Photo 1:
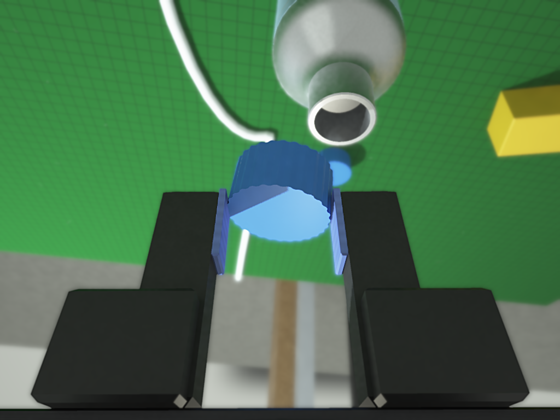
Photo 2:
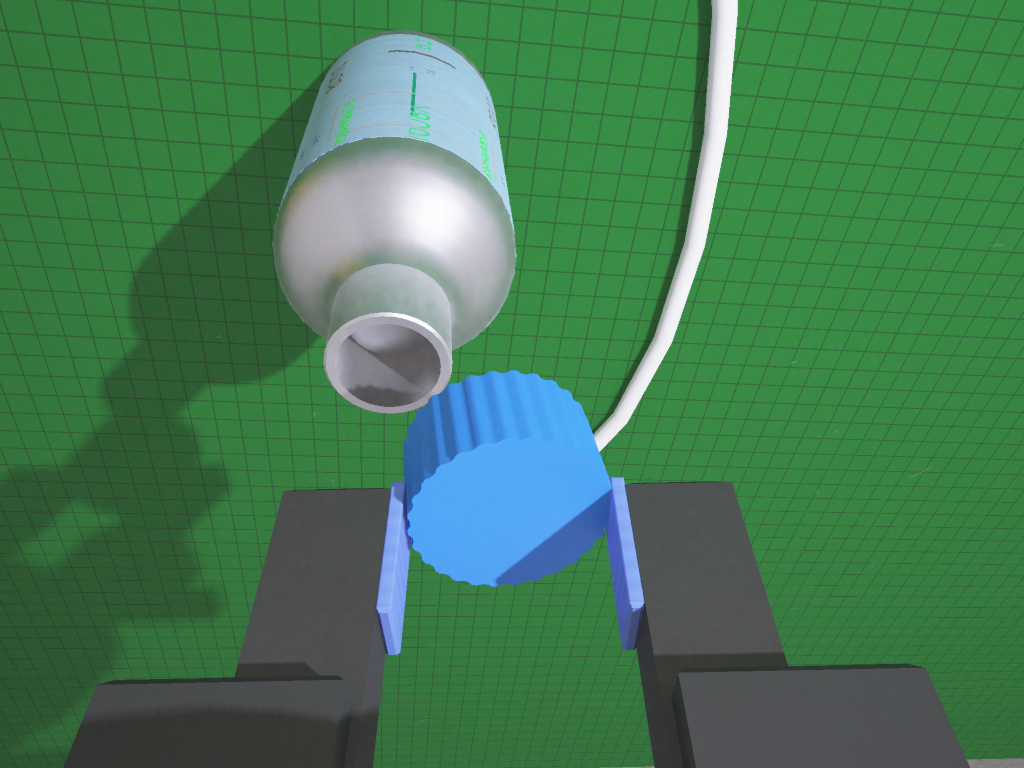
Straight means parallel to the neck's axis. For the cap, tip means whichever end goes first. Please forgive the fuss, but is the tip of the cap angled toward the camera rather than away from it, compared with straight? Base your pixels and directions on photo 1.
Yes
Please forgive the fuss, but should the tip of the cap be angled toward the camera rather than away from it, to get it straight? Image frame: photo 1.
No
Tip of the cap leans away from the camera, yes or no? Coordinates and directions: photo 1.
No
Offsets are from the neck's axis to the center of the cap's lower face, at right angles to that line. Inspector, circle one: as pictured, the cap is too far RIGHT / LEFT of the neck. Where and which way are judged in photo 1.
Left
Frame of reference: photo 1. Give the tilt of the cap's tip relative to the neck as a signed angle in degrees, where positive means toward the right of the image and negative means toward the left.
+4.6°
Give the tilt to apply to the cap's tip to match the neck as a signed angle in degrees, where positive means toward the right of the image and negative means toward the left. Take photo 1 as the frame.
-4.6°
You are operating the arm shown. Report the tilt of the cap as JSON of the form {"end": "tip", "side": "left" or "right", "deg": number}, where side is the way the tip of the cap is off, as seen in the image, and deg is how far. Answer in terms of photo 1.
{"end": "tip", "side": "right", "deg": 4.6}
